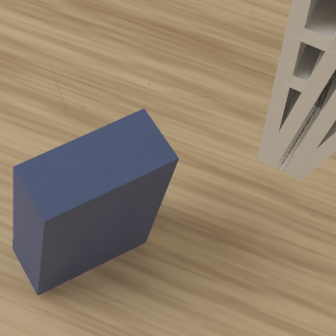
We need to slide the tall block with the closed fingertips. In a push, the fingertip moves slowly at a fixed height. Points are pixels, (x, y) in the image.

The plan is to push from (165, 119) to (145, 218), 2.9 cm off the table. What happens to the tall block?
It slides, and turns clockwise by about 15° (seen from above).
